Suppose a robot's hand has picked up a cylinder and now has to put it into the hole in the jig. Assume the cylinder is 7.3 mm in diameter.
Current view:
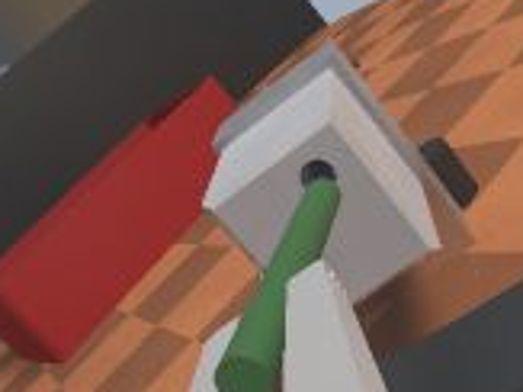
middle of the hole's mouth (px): (318, 177)
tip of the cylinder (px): (322, 196)
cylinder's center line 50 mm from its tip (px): (271, 316)
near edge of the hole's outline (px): (318, 159)
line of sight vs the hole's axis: 20 deg
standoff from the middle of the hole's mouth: 7.9 mm
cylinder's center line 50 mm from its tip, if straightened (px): (321, 326)
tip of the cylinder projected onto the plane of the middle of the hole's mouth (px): (323, 182)
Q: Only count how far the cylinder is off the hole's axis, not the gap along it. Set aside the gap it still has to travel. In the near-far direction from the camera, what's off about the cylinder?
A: It's too far from the camera.
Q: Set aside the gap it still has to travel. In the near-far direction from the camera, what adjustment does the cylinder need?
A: Move it nearer the camera.
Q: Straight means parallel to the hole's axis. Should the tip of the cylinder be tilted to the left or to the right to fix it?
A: The tip should be tilted to the left.
